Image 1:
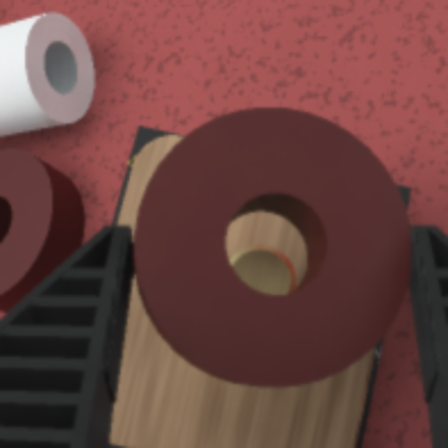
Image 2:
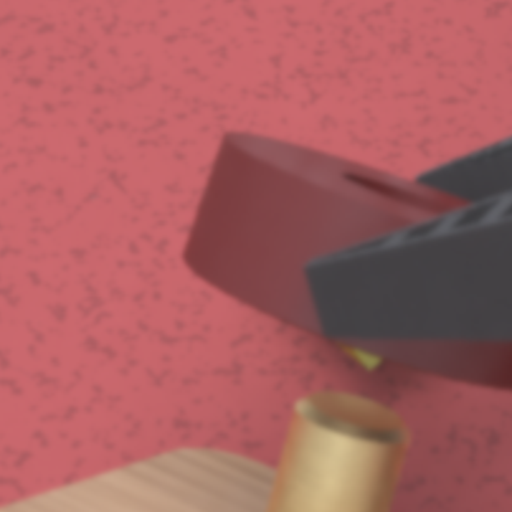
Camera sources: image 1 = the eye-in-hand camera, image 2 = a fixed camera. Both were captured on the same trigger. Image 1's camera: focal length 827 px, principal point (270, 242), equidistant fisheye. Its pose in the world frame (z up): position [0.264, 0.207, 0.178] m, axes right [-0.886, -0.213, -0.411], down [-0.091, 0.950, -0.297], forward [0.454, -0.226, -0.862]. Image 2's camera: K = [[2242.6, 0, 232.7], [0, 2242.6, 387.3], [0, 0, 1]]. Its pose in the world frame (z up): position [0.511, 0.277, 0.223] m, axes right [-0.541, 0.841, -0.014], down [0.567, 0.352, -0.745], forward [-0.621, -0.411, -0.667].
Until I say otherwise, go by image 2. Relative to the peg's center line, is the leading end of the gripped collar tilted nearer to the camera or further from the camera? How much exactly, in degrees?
Nearer, 6 degrees
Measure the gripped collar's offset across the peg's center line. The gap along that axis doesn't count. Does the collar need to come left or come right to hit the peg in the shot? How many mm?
Right, 2 mm
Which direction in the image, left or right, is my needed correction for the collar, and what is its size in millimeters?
Right, 2 mm
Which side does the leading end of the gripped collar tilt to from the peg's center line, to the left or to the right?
Left
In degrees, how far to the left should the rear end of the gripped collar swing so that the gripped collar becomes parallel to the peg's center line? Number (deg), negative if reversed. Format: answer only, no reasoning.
4
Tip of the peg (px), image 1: (259, 280)
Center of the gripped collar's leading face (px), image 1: (262, 257)
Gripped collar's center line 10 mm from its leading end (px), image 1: (271, 248)
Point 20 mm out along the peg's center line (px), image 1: (265, 259)
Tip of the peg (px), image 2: (355, 410)
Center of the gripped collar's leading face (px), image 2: (362, 319)
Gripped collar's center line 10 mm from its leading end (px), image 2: (391, 240)
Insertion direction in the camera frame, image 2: [-0.25, 0.92, 0.29]
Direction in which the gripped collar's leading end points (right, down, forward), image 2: [-0.33, 0.92, 0.20]
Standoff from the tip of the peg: 11 mm
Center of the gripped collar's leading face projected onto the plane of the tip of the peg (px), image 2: (338, 405)
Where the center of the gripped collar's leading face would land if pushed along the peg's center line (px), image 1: (259, 268)
